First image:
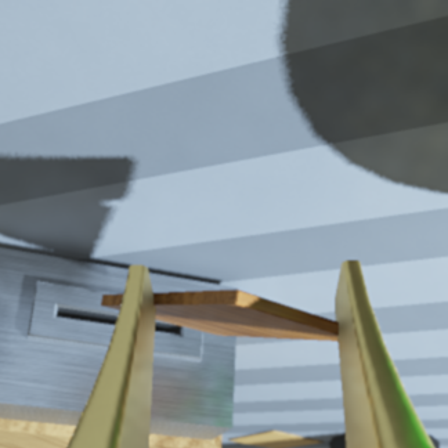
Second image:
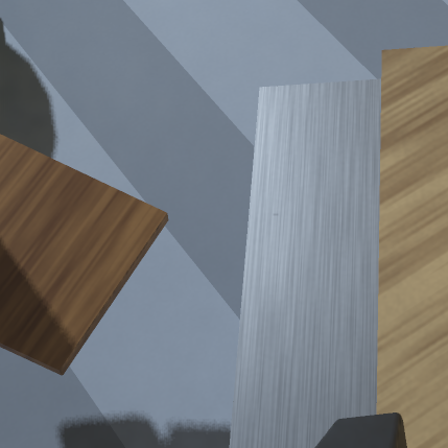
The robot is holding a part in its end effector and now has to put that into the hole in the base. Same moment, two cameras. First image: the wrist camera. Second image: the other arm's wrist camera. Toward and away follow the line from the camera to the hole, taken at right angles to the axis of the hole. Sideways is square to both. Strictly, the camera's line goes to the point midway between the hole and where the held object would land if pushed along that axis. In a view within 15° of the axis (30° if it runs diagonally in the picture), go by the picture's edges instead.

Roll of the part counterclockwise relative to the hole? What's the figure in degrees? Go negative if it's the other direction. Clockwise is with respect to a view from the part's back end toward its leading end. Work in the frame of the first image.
+1

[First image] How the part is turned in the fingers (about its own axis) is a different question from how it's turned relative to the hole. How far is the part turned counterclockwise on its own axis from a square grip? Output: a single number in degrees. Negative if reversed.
-14

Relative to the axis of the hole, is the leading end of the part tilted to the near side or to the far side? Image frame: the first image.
far side

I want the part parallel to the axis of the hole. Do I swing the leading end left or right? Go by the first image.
right

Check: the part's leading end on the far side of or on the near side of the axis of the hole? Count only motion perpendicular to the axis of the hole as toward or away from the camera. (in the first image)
near side

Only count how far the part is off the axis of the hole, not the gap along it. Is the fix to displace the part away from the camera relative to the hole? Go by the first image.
Yes
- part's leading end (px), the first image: (164, 316)
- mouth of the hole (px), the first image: (121, 320)
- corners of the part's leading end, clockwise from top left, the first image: (102, 294), (219, 325), (217, 335), (100, 305)
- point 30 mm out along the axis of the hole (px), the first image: (142, 270)
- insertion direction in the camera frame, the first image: [-0.29, 0.32, 0.90]
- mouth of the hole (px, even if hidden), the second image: (268, 337)
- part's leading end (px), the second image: (117, 291)
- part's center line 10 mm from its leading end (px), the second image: (58, 263)
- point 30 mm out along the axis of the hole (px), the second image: (78, 349)
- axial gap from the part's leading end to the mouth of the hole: 22.2 mm
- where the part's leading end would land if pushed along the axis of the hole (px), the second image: (260, 282)
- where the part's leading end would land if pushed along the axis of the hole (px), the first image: (145, 347)

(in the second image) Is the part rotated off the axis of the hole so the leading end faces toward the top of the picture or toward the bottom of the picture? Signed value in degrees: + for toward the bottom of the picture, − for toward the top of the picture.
+29

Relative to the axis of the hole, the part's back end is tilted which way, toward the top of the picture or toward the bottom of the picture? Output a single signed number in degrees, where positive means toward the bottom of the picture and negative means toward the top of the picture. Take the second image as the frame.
-29
